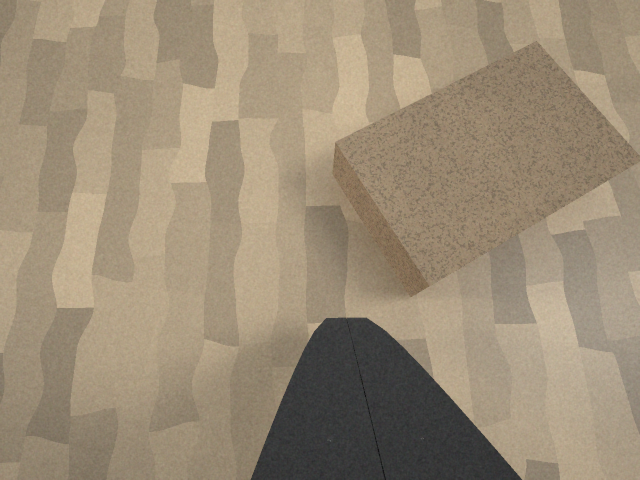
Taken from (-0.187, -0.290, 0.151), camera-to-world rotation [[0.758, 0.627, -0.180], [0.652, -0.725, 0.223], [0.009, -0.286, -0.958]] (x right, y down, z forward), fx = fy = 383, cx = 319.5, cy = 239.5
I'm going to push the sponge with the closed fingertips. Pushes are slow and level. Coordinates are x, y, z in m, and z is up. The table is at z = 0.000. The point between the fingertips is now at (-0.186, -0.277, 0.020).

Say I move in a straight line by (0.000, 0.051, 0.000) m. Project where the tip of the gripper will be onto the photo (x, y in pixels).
(436, 217)

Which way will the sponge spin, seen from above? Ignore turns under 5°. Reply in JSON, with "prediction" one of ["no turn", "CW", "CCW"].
{"prediction": "no turn"}

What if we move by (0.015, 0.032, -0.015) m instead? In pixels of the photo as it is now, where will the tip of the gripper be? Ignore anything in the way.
(425, 290)

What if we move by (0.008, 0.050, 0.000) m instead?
(452, 231)

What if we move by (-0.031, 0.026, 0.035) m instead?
(328, 167)

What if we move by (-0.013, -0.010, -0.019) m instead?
(300, 326)

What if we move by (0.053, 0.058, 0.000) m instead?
(572, 295)

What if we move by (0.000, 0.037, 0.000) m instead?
(411, 245)

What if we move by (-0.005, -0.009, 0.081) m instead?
(321, 307)
